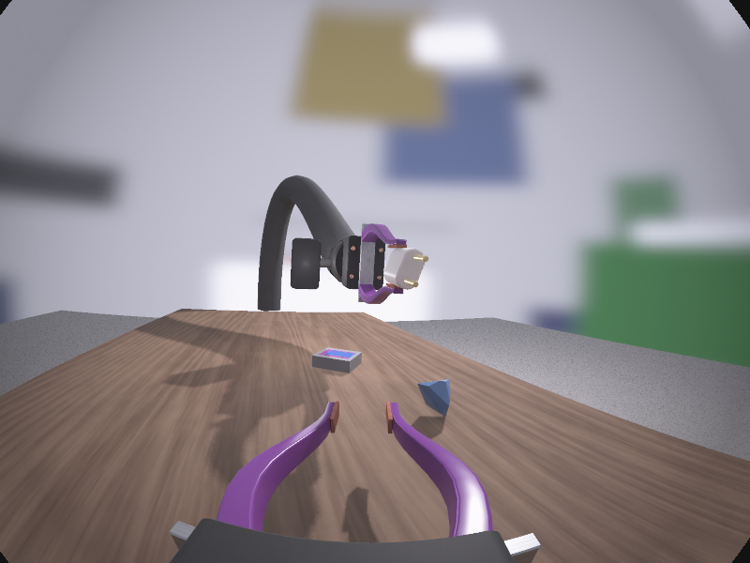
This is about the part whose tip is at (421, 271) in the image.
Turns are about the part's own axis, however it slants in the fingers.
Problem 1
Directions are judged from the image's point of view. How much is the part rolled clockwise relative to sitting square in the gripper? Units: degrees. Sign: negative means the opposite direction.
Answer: 19

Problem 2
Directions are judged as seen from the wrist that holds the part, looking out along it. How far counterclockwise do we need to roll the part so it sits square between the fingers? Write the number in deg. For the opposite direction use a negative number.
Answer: -19

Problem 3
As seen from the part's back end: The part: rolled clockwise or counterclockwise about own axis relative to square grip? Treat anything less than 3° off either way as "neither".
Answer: Counterclockwise
